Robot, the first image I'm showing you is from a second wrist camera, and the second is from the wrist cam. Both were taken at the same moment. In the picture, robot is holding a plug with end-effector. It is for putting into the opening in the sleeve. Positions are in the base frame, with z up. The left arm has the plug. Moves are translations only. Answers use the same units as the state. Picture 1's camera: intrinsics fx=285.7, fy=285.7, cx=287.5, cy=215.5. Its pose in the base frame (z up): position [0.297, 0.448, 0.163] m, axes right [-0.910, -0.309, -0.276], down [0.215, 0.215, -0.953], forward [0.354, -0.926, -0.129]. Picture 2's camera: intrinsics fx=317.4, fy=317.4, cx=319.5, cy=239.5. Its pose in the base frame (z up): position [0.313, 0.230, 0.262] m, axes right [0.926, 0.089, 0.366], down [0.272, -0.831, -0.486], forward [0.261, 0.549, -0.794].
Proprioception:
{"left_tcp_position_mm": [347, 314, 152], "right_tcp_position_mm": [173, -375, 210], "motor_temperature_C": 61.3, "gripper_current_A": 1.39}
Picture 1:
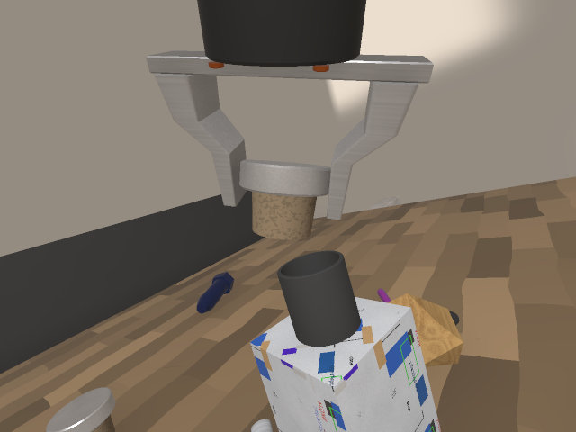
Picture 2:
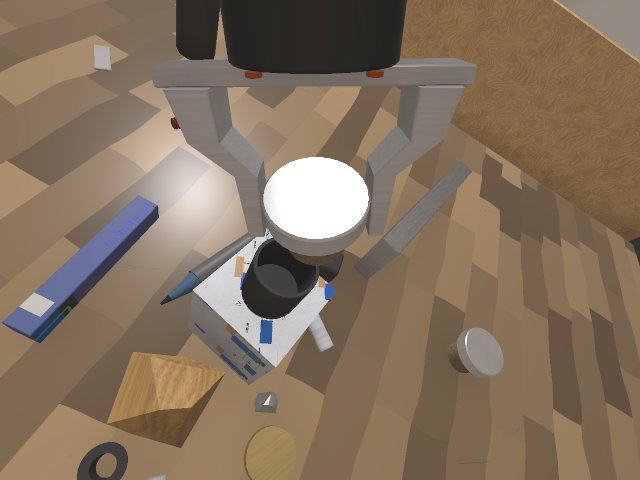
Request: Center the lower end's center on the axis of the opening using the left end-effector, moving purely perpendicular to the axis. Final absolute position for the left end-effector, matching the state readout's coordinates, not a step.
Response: [340, 307, 152]

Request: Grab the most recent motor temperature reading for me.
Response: 61.3 C
